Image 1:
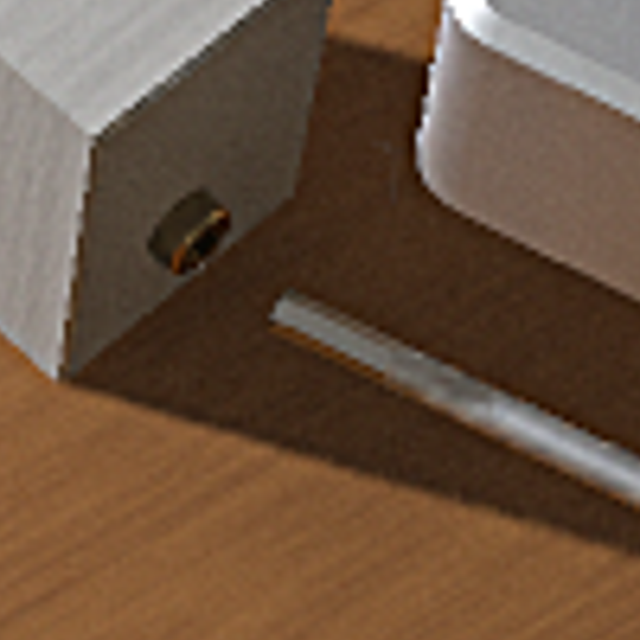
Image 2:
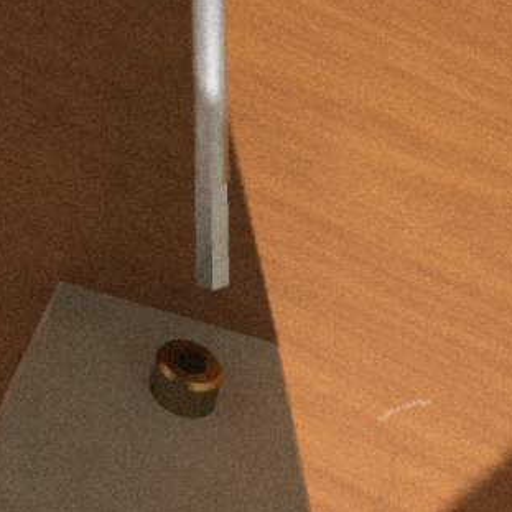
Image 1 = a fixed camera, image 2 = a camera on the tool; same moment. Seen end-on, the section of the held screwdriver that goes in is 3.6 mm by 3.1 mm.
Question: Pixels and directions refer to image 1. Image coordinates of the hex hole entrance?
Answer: [204, 245]
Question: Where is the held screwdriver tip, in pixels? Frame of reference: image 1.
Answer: [277, 308]
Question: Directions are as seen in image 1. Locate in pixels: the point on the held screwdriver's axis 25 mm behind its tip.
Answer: [566, 448]
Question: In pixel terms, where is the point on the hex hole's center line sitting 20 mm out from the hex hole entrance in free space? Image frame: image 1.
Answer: [389, 407]
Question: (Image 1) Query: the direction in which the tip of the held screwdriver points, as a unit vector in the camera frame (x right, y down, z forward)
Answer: [-0.85, -0.42, 0.30]
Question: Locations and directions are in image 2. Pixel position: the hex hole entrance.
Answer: [190, 360]
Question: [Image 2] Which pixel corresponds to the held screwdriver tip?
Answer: [212, 282]
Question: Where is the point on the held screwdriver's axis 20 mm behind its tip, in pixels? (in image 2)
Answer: [209, 76]
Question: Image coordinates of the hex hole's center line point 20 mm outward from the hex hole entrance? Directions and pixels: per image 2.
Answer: [245, 161]
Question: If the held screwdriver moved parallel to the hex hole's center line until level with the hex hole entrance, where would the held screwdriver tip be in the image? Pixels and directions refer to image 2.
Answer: [190, 361]
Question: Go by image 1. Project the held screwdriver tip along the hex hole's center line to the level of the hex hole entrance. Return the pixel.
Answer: [204, 244]
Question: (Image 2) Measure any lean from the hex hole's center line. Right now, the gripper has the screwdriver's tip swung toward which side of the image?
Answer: Right
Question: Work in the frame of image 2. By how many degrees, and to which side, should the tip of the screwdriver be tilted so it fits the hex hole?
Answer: 16.1° to the left
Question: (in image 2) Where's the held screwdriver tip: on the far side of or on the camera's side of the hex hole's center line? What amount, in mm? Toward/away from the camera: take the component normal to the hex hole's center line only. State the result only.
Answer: 0 mm
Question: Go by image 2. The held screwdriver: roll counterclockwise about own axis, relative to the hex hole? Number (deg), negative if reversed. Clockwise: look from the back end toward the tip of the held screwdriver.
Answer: 0.0
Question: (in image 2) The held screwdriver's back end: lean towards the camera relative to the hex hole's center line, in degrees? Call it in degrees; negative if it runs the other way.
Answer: 3.8
